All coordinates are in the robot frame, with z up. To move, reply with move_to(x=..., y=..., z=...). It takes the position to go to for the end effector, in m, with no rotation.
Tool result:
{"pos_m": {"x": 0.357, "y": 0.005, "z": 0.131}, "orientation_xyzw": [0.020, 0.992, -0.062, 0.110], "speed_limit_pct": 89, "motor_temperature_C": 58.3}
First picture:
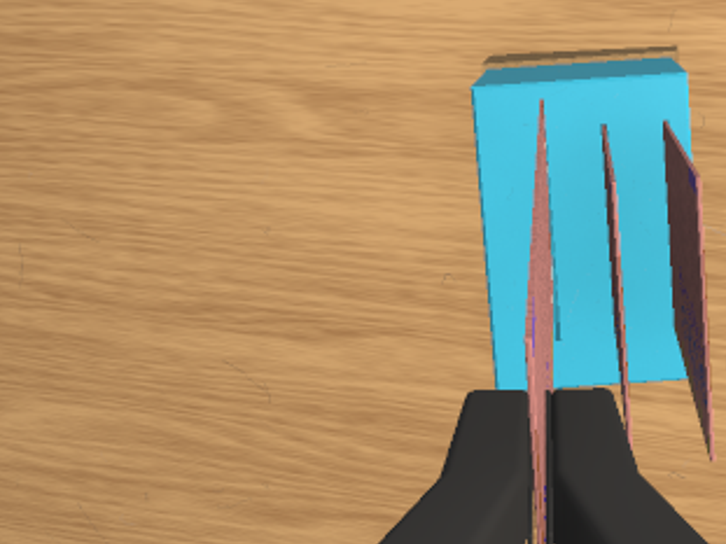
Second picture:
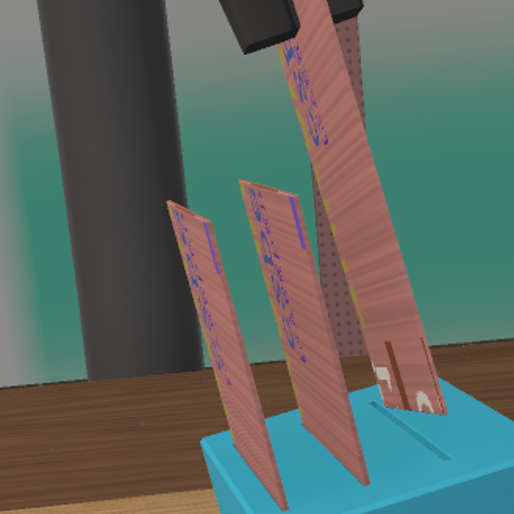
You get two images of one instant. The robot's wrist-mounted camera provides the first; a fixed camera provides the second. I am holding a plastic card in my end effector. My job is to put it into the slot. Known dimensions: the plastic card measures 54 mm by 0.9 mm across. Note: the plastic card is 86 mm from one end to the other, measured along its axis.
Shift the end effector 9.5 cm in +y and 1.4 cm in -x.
move_to(x=0.343, y=0.100, z=0.131)
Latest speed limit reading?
89%
